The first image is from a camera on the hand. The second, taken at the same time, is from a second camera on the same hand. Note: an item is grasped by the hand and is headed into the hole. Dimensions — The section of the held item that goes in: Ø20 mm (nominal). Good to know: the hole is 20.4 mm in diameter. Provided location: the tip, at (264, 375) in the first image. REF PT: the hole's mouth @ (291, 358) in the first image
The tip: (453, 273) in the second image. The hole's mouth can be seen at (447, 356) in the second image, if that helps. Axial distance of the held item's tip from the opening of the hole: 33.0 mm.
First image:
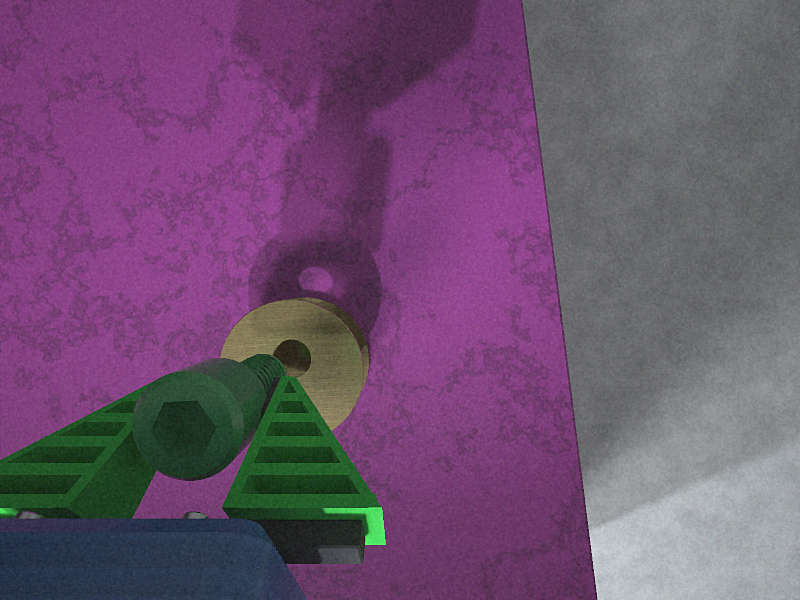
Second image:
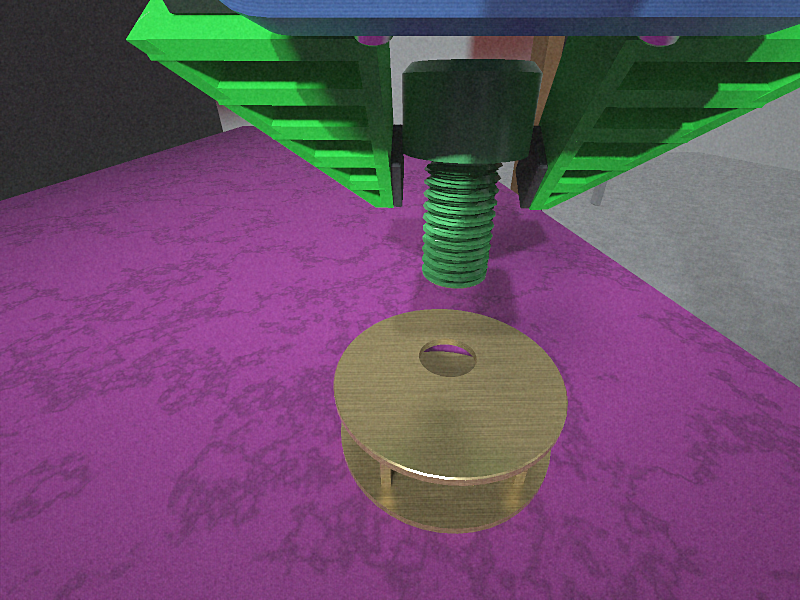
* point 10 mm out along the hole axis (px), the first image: (284, 363)
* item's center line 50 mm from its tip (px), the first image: (189, 425)
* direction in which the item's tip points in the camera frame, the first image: [0.00, -0.05, 1.00]
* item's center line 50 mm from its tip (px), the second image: (470, 78)
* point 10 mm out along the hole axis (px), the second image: (449, 333)
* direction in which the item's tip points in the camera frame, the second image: [0.00, 0.85, 0.53]
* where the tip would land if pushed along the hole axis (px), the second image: (447, 356)
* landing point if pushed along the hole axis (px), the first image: (291, 358)
